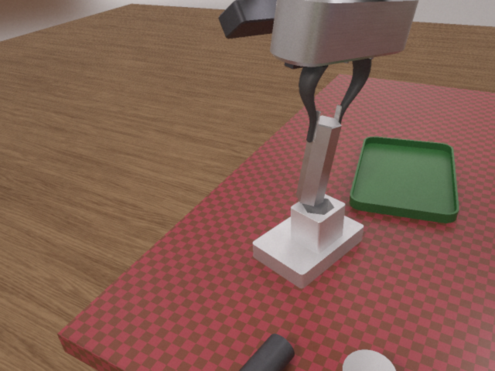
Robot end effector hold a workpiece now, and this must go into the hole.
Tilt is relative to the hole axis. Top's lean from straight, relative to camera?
3° away from the camera.

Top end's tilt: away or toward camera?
away

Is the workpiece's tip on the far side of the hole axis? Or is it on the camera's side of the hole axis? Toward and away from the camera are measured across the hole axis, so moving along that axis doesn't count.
far side

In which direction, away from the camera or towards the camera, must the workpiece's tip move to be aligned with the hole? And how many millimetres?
towards, 7.1 mm

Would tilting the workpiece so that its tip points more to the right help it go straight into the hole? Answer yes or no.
yes

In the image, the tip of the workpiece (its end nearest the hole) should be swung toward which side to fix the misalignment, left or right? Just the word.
right
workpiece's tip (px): x=309, y=199
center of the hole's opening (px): x=318, y=205
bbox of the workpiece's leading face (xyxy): [297, 192, 320, 206]
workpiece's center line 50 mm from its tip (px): x=318, y=156
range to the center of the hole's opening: 45.1 cm
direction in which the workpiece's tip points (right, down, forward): [-0.11, 0.85, 0.52]
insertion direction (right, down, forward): [0.05, 0.84, 0.54]
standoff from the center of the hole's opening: 2.3 mm
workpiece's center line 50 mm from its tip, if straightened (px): x=310, y=156
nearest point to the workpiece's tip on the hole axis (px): x=318, y=203
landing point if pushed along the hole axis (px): x=309, y=201
